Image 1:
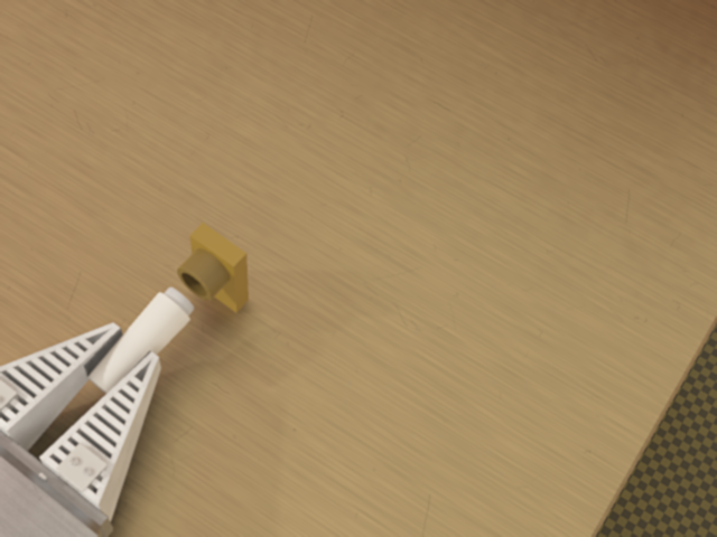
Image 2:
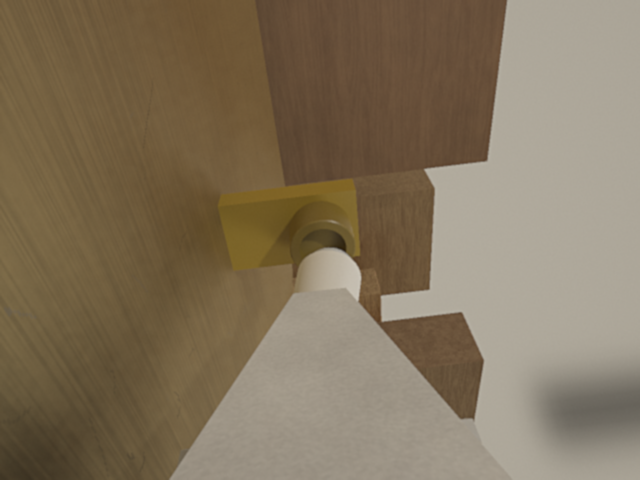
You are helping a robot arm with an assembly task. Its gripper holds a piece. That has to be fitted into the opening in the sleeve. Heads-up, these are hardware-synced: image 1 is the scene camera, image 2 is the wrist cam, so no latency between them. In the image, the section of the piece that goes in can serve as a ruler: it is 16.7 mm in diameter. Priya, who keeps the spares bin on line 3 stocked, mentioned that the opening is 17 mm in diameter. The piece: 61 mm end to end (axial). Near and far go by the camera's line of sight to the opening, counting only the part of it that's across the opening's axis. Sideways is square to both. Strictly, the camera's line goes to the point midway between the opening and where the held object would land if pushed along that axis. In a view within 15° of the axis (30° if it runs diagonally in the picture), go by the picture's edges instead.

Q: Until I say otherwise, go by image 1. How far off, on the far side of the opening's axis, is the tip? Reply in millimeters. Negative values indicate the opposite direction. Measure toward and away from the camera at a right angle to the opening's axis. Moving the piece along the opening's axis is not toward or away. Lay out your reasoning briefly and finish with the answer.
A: Image 1: tip at (182, 297), opening at (194, 284)
Image 2: tip at (330, 267), opening at (323, 249)
Let g be the gap along the axis, d the offset away from image 1's camera, and s the offset to the right in image 1
s ≈ 0.4 mm
In image 1 it looks 9.0 mm out along the axis: 0.95 g + 0.33 d = 9.0
In image 2 it looks 1.8 mm across the axis (right is positive): -0.93 d - 0.38 s = 1.8
Solving: g = 10.2 mm, d = -2.1 mm
So: -2.1
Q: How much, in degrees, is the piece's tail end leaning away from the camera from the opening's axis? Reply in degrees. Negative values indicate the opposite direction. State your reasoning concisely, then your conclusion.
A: If it were straight, the piece would be seen about 72° from end-on
It's seen about 82° from end-on
Its tail end leans 82 - 72 = 10° away from the camera, so its tip points toward the camera
So: 10
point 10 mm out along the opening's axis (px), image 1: (181, 298)
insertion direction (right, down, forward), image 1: [0.60, -0.68, 0.42]
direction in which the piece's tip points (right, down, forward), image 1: [0.63, -0.73, 0.25]
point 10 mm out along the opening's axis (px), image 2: (325, 265)
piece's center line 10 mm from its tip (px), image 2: (327, 284)
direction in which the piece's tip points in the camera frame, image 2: [0.11, -0.50, 0.86]
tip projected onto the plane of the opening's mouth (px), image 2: (328, 251)
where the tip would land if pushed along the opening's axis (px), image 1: (195, 284)
